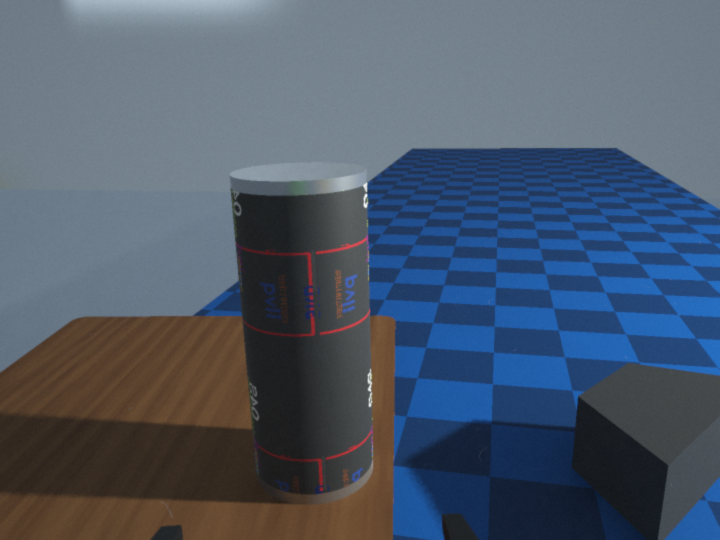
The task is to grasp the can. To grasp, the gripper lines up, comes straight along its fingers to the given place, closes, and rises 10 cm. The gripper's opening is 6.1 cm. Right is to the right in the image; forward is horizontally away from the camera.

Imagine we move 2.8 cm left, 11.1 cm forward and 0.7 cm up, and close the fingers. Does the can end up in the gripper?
No.

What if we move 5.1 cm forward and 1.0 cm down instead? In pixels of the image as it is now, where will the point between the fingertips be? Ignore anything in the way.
[326, 440]

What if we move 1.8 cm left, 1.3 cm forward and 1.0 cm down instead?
[250, 522]

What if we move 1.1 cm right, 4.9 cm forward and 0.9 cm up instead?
[360, 390]

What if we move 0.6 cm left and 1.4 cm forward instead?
[295, 487]
